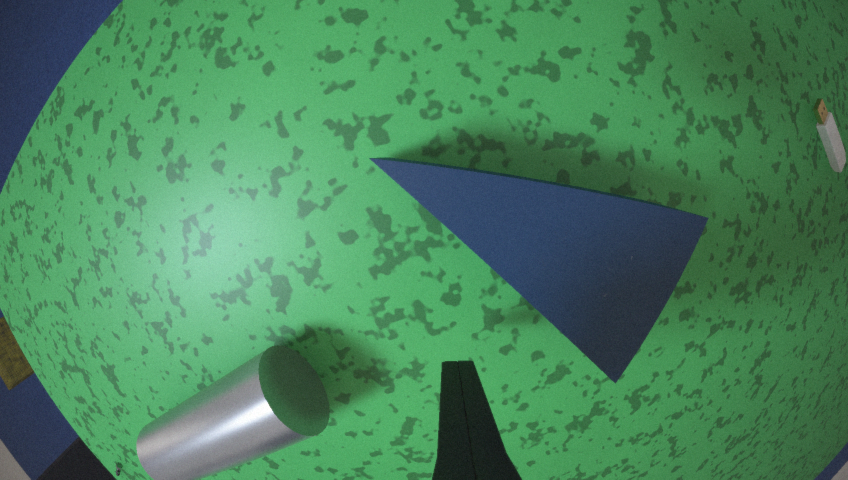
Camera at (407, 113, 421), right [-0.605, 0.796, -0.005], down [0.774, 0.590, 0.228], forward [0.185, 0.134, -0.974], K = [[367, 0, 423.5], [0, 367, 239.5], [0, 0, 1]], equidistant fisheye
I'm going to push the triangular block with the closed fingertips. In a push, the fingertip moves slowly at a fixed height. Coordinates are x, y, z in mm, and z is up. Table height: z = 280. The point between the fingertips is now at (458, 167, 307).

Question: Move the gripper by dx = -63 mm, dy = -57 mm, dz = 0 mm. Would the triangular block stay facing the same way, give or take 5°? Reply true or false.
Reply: false

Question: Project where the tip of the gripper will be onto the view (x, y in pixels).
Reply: (439, 120)

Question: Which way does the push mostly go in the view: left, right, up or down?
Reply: up

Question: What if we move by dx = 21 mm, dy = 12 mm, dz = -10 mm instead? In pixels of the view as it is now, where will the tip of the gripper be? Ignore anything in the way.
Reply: (445, 401)

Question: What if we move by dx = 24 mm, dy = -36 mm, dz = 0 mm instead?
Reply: (339, 357)

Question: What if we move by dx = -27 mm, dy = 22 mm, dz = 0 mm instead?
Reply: (548, 342)

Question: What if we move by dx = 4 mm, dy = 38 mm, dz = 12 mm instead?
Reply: (528, 433)

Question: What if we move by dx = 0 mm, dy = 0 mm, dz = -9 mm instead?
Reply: (455, 352)
